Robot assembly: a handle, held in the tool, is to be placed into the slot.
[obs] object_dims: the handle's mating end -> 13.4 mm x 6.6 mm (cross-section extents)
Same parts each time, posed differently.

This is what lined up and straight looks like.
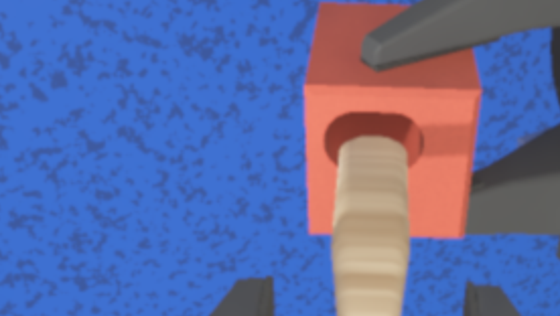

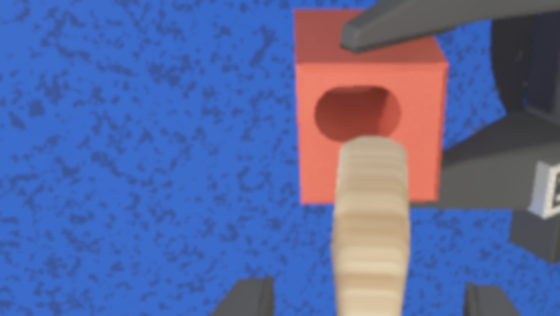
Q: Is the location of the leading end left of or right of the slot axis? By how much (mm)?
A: 1.8 mm right
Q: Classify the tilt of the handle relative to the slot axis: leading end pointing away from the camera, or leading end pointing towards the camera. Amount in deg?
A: 3° towards
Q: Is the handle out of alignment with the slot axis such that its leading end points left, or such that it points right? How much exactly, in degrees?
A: 7° right
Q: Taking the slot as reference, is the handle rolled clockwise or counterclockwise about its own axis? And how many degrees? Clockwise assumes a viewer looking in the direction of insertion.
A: 0°
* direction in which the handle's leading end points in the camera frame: [0.01, -0.66, 0.75]

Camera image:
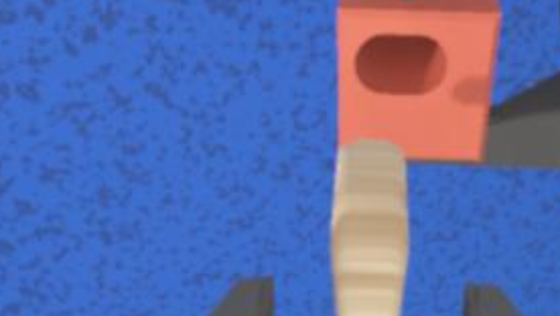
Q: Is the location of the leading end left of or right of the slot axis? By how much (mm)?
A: 6.1 mm left
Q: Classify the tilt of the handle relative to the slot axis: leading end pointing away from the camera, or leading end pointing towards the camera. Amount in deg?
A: 1° away
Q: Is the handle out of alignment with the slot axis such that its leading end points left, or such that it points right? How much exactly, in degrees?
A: 0°
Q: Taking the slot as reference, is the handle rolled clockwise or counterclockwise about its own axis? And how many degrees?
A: 0°
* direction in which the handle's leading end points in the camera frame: [0.01, -0.65, 0.76]

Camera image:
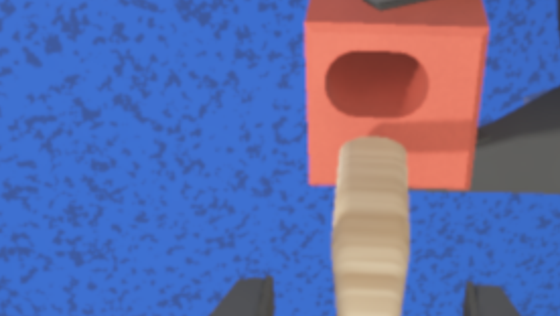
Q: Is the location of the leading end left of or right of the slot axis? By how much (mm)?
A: 0.3 mm left
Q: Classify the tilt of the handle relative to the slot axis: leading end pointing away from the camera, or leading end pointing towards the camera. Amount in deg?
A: 0°
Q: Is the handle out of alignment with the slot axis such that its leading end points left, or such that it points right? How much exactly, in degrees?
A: 0°
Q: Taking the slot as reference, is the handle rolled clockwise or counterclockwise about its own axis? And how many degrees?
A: 1° clockwise
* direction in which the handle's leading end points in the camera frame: [0.01, -0.66, 0.75]

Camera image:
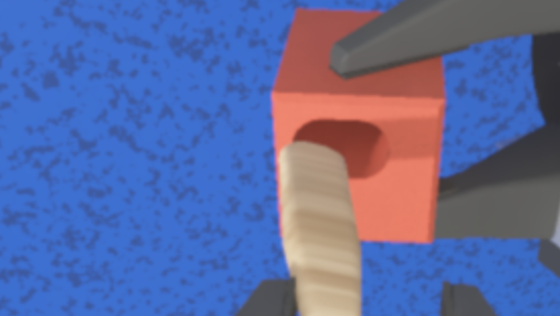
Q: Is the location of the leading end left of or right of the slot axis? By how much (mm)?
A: 5.8 mm left
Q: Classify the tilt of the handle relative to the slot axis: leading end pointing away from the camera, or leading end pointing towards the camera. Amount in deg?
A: 4° away
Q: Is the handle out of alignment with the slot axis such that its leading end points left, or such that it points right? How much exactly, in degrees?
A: 8° left
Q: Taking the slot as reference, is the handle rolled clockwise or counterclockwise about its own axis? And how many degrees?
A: 16° clockwise
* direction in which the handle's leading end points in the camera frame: [-0.11, -0.63, 0.77]

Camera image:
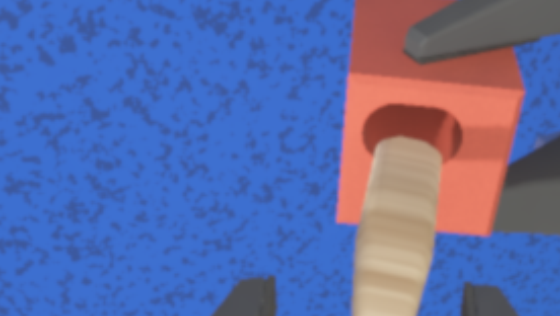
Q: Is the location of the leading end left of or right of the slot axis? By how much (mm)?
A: 0.5 mm left
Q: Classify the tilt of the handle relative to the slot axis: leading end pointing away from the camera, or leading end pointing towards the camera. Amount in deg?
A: 2° away
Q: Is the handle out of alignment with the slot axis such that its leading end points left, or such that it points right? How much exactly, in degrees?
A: 5° right
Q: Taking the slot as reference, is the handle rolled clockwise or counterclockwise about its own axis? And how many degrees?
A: 4° clockwise
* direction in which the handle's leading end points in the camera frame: [0.11, -0.66, 0.75]

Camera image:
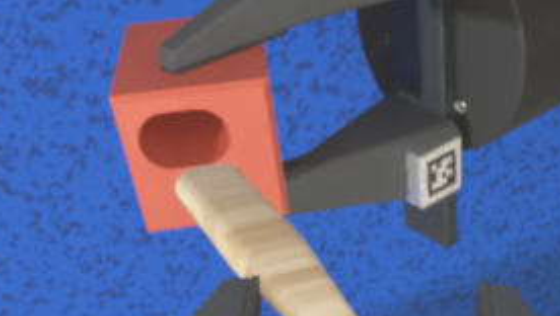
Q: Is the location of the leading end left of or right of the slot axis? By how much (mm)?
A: 4.1 mm right
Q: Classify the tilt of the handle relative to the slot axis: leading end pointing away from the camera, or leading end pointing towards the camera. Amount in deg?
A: 7° away
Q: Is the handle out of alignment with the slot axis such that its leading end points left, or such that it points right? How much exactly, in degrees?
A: 18° left
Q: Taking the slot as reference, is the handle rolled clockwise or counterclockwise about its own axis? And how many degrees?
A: 5° clockwise
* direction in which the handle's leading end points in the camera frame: [-0.47, -0.52, 0.71]

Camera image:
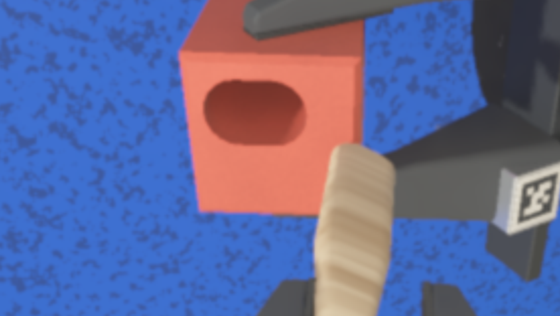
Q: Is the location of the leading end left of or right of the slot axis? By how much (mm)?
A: 22.9 mm right
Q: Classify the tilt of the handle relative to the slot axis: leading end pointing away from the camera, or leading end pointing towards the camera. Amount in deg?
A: 1° away
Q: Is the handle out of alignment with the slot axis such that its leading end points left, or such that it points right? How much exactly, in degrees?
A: 2° right
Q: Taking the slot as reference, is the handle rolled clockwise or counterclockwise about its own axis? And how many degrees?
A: 24° clockwise
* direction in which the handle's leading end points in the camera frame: [0.04, -0.62, 0.78]
